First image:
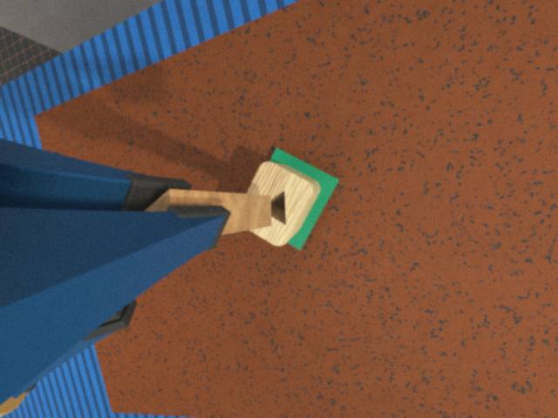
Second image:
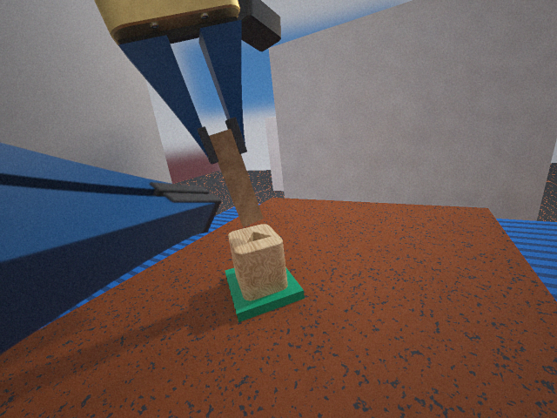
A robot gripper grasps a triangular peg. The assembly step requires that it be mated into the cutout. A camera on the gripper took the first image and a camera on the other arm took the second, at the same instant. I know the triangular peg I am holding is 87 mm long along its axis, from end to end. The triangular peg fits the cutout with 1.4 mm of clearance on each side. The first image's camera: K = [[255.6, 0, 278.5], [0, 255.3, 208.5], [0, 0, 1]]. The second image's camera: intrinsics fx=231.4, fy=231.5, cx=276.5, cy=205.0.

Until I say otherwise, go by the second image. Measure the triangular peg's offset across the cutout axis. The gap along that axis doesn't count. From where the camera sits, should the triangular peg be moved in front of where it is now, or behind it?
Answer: behind

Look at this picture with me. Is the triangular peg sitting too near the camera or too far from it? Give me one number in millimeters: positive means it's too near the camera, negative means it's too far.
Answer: +2.0 mm

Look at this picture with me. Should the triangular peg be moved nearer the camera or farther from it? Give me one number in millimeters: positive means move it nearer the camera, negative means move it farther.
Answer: -2.0 mm

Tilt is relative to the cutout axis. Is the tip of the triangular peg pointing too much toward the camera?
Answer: No

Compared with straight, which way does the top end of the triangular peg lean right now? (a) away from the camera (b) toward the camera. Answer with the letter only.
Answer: b

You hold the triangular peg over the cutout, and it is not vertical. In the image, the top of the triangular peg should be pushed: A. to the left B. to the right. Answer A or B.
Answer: B

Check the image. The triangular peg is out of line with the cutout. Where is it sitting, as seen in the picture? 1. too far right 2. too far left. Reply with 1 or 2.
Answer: 2

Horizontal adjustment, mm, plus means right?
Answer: 2.6 mm
